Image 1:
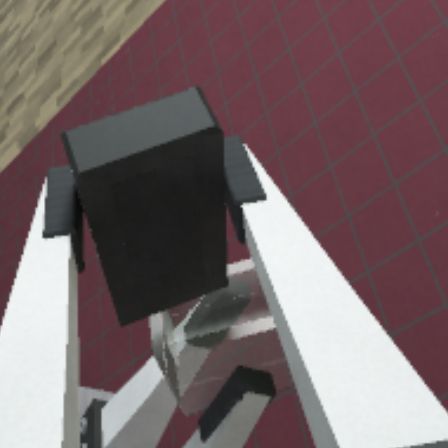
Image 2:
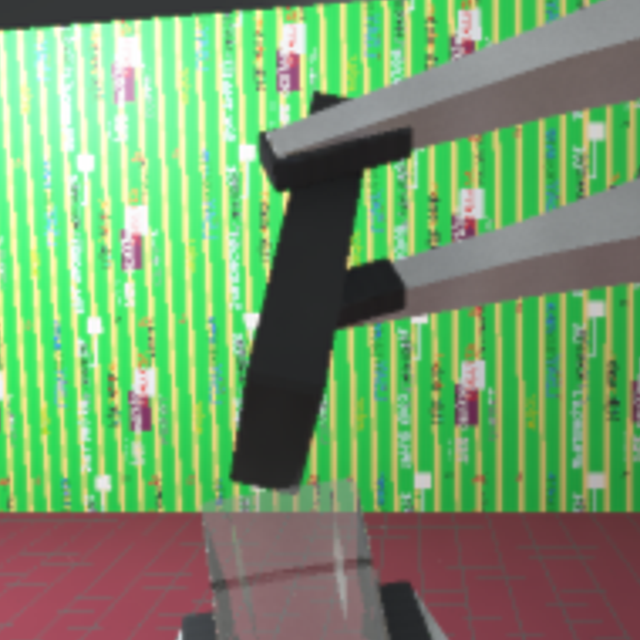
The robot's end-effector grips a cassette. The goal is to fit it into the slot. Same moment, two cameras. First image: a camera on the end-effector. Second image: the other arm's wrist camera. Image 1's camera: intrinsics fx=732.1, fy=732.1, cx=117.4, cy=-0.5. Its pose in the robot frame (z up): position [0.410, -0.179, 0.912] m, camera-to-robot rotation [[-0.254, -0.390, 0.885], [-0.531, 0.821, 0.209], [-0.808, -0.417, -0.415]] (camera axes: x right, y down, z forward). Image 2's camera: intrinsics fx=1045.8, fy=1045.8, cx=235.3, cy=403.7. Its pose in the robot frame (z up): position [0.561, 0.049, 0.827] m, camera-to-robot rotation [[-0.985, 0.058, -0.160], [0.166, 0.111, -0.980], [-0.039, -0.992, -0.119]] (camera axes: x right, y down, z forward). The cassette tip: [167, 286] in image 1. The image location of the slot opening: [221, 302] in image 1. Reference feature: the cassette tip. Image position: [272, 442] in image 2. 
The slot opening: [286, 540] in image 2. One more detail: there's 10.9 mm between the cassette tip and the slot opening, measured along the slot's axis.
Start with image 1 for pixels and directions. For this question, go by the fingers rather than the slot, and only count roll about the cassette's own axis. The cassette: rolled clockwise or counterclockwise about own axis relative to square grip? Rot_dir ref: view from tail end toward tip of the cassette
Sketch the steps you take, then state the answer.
Across its tip, its midline runs from [118, 305] to [214, 268]
Square in the fingers, that would run from [116, 295] to [217, 277]
So it's rolled about 11° counterclockwise
=> counterclockwise

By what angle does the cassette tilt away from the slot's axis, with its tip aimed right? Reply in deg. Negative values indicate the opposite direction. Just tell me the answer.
-7

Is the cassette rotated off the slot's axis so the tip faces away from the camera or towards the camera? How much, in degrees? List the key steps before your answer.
Tip at [167, 286]
50 mm back along its center line: [147, 174]
If it were straight, that would be at [93, 127]
The difference has a component of 52.5 px towards the camera
At about 3.23 px/mm, that's 52.5 / 3.23 = 16.3 mm
Its tail end leans asin(16.3 / 50) = 19° that way, so its tip points away from the camera
=> away, 19°

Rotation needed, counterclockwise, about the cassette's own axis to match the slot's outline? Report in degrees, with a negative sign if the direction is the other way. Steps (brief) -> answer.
Across its tip, its midline runs from [118, 305] to [214, 268]
Matched to the slot, that would run from [116, 295] to [217, 277]
So it's rolled about 11° counterclockwise
=> -11

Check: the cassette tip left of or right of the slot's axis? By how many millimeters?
left, 10.1 mm

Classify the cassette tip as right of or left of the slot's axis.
left

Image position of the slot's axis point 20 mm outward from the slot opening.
[197, 246]

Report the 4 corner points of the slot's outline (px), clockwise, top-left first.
[160, 296], [272, 263], [287, 310], [166, 344]

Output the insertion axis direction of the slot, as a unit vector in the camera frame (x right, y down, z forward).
[0.33, 0.83, 0.46]

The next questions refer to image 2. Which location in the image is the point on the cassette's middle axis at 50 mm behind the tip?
[321, 209]

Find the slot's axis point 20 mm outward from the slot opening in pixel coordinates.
[265, 420]

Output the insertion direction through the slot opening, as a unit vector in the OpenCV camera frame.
[0.13, 0.86, -0.49]

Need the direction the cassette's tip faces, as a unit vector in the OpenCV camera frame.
[-0.19, 0.77, -0.61]

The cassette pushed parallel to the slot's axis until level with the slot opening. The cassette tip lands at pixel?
[284, 512]

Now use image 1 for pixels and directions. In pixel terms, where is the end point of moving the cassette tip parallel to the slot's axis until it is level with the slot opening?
[180, 316]
